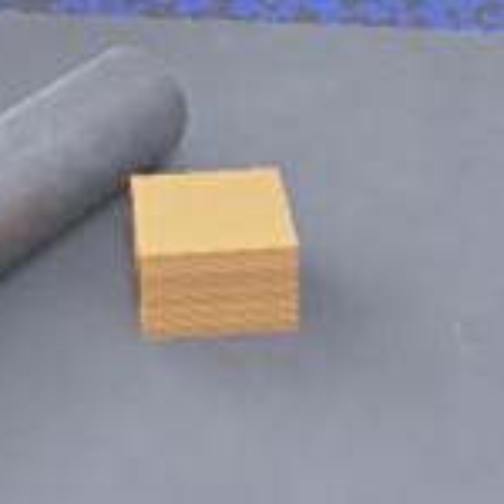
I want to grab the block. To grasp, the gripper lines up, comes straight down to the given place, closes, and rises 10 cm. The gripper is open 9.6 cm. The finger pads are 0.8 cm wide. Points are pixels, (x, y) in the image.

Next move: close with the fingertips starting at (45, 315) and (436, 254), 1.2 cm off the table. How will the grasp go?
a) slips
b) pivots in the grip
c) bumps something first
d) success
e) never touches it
d
